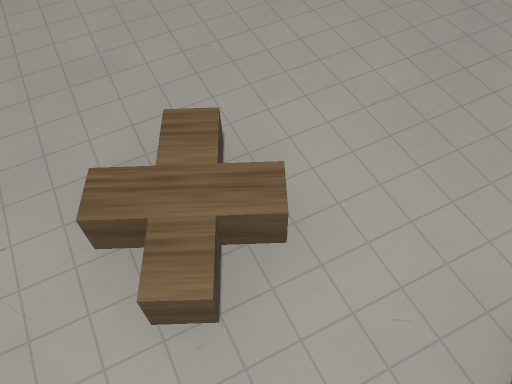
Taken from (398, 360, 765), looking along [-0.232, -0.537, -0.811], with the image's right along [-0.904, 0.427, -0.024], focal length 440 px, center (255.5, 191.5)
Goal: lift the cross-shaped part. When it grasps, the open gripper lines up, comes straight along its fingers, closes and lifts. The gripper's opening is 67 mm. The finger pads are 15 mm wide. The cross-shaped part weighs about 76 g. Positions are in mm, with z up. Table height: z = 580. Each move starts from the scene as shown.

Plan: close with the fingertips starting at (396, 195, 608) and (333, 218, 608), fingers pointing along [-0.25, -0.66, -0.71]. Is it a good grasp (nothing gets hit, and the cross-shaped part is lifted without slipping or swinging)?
Yes

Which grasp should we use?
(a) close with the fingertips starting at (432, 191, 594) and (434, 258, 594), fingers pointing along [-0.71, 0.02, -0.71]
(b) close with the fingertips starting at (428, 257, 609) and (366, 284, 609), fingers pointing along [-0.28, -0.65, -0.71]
(b)

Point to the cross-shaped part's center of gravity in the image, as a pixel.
(188, 205)

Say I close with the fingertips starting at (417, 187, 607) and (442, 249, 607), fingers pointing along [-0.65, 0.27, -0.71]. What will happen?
The fingers miss it, and close on air.

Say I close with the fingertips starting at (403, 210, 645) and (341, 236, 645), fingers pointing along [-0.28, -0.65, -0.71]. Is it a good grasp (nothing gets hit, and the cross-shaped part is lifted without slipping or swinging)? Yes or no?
No

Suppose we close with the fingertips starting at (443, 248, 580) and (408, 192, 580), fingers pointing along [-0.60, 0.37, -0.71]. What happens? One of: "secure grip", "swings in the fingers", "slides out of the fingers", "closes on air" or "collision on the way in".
collision on the way in
